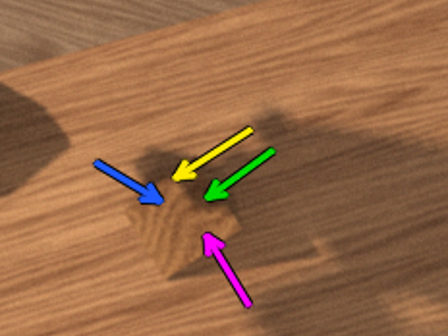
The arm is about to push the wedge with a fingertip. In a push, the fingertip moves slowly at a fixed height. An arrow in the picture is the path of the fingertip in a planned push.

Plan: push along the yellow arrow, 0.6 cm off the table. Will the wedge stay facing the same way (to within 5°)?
No.
